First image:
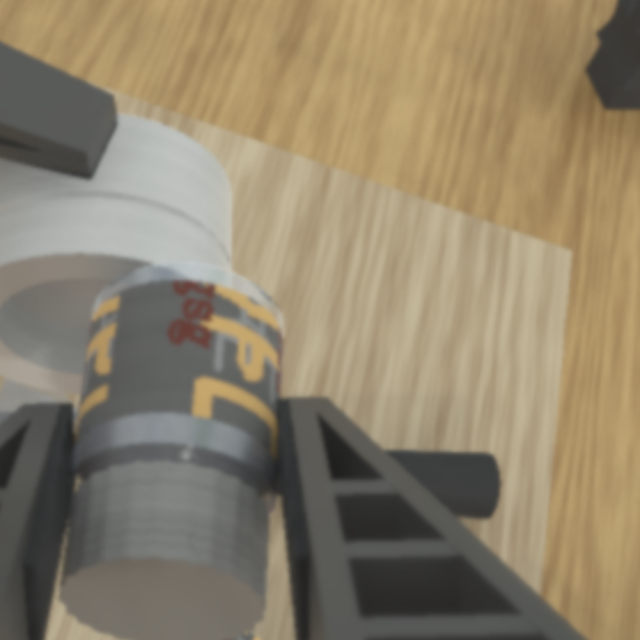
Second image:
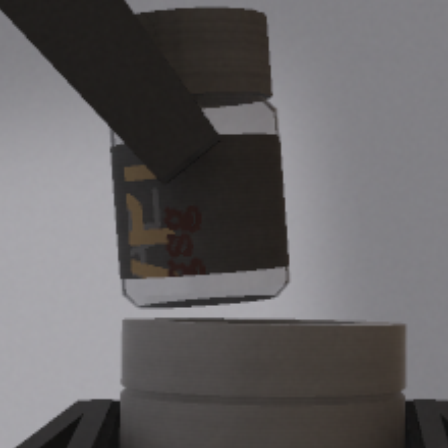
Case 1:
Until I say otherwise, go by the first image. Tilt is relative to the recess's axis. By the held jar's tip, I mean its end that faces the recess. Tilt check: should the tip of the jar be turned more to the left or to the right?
left

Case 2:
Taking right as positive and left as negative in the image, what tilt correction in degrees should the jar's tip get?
-4°

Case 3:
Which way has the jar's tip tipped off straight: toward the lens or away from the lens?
Away from the lens, by 5°.

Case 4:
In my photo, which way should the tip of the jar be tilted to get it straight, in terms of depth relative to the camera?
Toward the camera

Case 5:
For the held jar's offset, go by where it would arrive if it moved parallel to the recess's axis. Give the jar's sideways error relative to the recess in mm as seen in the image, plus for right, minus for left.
+13 mm

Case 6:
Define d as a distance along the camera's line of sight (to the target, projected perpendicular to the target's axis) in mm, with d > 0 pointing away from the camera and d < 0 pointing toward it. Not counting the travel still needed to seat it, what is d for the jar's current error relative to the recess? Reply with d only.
-10
